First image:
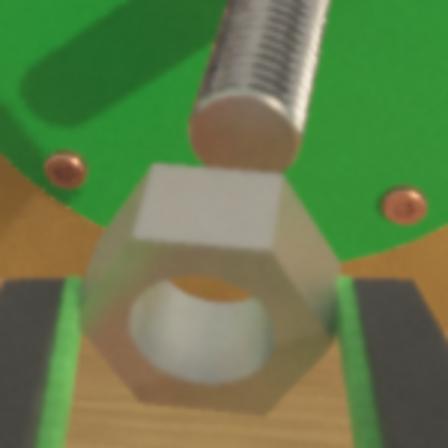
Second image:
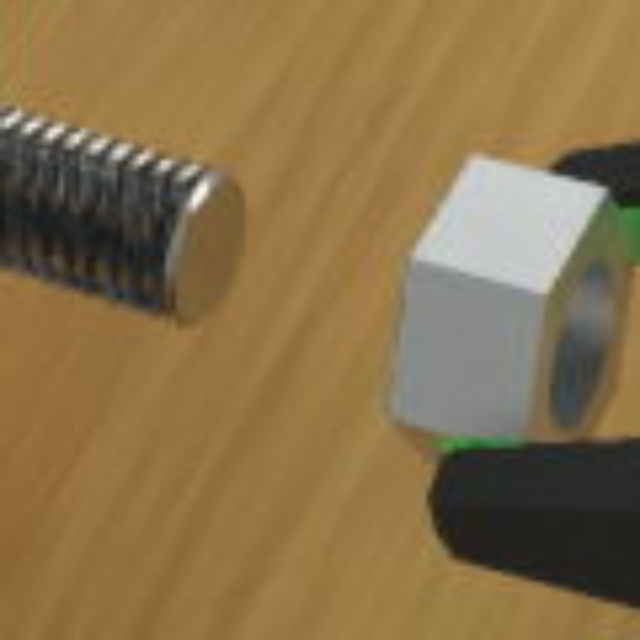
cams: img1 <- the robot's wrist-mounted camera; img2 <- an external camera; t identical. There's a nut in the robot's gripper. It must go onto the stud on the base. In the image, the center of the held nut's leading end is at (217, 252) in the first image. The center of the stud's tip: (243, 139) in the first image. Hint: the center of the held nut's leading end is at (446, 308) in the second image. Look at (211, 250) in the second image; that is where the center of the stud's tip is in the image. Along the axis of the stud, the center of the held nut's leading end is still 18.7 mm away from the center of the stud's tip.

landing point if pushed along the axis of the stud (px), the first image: (248, 133)
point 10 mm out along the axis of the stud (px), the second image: (333, 287)
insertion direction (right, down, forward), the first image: [0.17, -0.60, 0.78]
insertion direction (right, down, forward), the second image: [-0.87, -0.17, 0.47]
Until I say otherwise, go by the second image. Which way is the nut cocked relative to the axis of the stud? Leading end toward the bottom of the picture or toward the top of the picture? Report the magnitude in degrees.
1 deg down
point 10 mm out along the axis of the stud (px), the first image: (227, 199)
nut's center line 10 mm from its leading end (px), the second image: (580, 344)
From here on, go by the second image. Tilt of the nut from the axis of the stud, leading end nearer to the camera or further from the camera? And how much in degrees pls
1 deg nearer
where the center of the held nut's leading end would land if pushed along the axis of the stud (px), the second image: (213, 237)
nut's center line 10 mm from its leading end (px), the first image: (202, 329)
